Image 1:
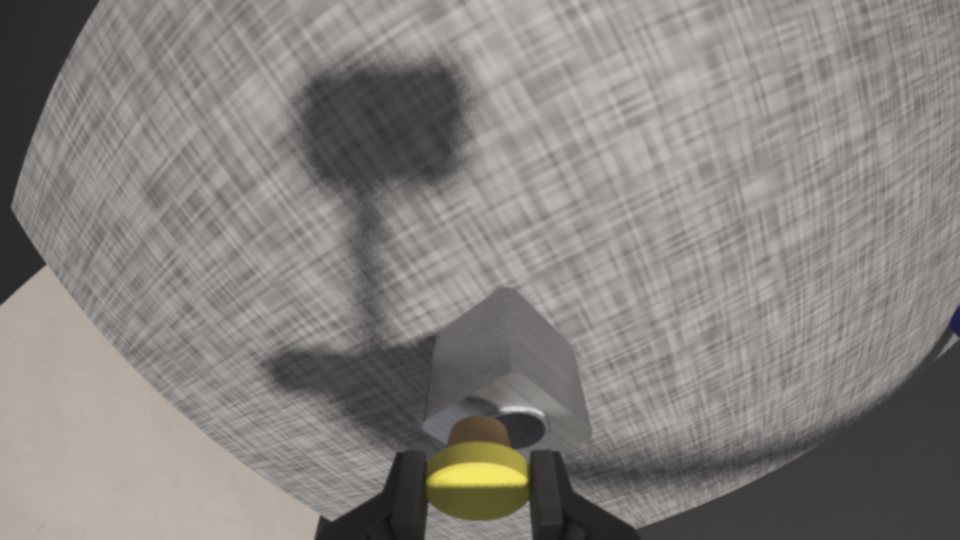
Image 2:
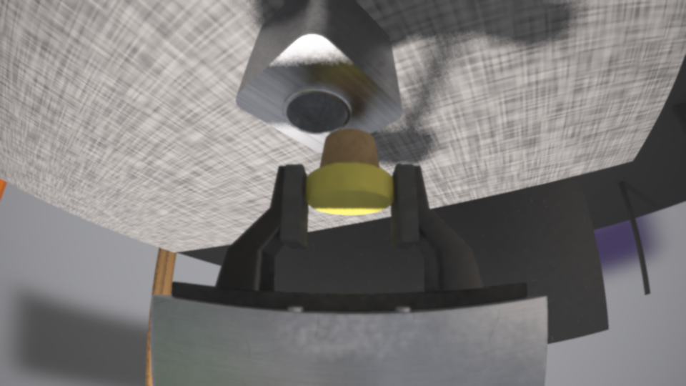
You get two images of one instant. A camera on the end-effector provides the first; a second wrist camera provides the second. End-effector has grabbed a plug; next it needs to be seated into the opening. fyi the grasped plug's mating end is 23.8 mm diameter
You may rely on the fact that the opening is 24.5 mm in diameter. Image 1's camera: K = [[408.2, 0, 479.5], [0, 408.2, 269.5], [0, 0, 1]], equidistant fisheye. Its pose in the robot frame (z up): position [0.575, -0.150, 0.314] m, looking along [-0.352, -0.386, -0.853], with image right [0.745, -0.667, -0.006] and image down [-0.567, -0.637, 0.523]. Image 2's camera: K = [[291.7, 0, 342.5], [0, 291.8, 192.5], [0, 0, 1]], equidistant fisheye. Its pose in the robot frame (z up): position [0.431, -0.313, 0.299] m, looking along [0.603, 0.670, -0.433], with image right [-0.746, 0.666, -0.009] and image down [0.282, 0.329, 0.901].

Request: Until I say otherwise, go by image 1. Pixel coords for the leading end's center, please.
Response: (478, 435)
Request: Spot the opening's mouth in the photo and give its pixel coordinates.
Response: (513, 432)
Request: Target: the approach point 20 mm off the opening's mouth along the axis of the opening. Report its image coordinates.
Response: (516, 477)
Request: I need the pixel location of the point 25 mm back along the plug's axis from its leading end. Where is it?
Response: (477, 492)
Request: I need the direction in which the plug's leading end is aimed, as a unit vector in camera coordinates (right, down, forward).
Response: [0.01, -0.42, 0.91]
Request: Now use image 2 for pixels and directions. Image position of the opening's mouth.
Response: (316, 114)
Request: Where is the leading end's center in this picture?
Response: (349, 141)
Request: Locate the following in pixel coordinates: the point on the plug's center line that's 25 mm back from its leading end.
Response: (349, 200)
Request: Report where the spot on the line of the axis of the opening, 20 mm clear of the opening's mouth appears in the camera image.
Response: (313, 156)
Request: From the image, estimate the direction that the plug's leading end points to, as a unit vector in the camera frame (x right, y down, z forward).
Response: [0.01, -0.94, 0.33]
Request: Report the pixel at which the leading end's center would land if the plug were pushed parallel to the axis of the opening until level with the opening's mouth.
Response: (349, 127)
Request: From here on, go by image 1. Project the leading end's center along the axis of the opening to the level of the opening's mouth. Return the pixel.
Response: (478, 419)
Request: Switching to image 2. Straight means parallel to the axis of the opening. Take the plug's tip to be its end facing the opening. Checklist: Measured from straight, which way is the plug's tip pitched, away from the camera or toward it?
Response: The tip is pitched 7° toward the camera.
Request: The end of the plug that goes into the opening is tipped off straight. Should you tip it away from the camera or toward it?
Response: away
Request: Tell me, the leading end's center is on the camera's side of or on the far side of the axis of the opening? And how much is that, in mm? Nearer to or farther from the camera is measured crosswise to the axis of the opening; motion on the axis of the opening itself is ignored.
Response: Far side, 7.9 mm
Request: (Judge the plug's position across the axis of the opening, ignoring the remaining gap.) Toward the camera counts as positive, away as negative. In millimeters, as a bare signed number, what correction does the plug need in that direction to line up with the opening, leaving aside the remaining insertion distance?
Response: 7.9
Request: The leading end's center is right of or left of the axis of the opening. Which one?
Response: Right
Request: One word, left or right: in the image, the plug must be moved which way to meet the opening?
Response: left
